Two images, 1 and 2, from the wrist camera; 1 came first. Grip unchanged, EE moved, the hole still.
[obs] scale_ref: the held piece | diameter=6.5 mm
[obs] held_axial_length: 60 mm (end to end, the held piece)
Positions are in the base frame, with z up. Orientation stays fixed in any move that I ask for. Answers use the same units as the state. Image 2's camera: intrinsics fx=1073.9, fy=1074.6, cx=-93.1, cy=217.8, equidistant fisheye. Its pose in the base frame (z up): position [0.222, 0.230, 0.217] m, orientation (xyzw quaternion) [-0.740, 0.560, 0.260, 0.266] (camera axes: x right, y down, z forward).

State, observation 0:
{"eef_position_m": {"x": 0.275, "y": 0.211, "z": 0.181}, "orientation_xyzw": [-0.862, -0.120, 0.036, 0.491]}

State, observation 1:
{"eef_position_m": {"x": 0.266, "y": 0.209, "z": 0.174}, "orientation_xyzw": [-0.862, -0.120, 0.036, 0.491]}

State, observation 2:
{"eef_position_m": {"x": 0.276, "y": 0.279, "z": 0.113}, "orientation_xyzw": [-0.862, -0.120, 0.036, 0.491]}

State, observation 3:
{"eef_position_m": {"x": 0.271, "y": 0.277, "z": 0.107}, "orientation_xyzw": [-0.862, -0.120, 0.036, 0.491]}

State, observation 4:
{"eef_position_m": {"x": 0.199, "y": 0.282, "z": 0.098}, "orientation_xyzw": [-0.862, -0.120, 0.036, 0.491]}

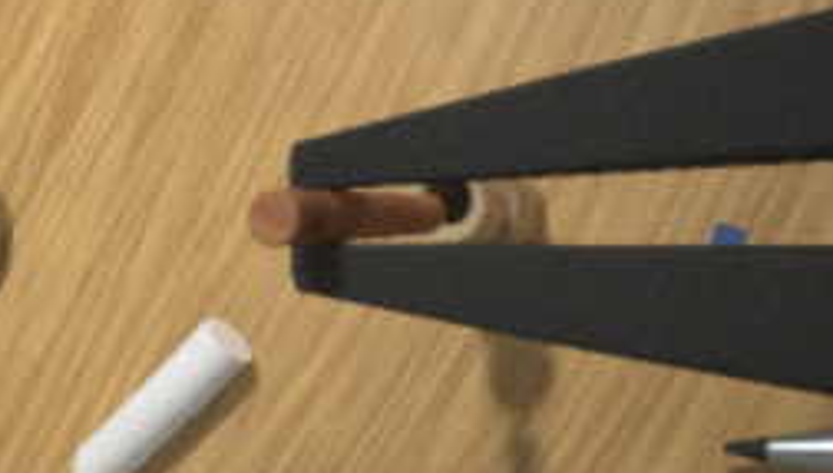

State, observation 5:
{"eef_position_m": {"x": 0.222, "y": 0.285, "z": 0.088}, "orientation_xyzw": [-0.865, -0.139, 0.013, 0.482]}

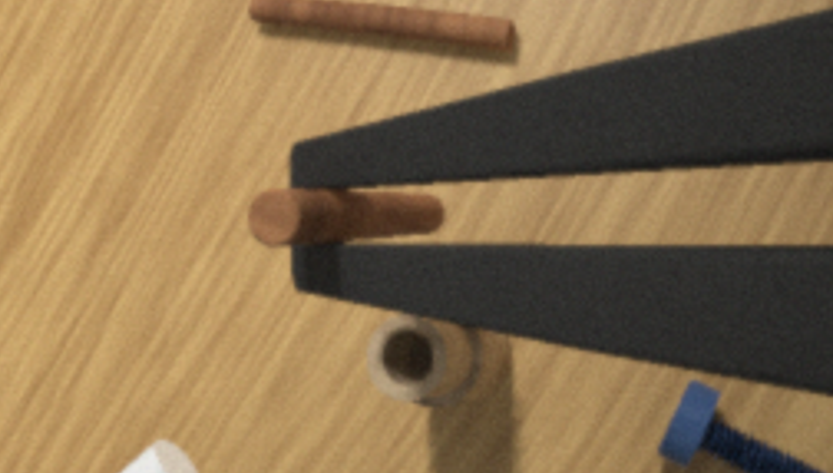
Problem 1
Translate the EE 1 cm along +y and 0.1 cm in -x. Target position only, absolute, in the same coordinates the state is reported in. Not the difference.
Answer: {"x": 0.221, "y": 0.295, "z": 0.088}

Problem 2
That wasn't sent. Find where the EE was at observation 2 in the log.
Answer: {"x": 0.276, "y": 0.279, "z": 0.113}
